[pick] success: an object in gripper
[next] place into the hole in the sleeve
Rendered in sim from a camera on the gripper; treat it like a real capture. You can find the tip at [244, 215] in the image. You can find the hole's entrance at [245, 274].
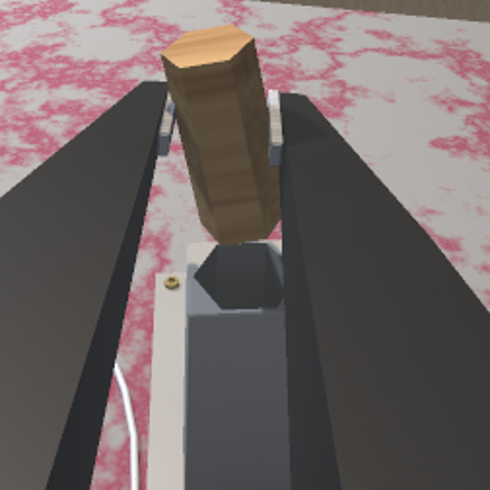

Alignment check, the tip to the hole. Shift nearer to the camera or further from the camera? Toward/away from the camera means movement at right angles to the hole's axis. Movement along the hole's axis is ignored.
Nearer
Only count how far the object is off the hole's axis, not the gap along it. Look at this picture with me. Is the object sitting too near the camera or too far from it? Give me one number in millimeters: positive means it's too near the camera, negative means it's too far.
-6.3 mm
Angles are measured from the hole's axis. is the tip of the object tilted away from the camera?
yes
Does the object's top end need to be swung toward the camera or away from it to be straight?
The top end needs to be swung away from the camera.
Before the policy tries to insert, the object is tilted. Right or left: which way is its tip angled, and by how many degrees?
Right, 13 degrees
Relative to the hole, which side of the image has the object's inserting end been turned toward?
Right
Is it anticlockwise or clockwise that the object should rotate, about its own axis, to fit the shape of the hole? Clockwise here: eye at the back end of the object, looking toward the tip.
Anticlockwise
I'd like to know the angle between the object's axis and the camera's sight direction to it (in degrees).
53
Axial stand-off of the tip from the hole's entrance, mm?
10.9 mm
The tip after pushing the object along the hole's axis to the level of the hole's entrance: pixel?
[242, 255]
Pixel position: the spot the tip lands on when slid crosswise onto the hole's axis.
[247, 233]
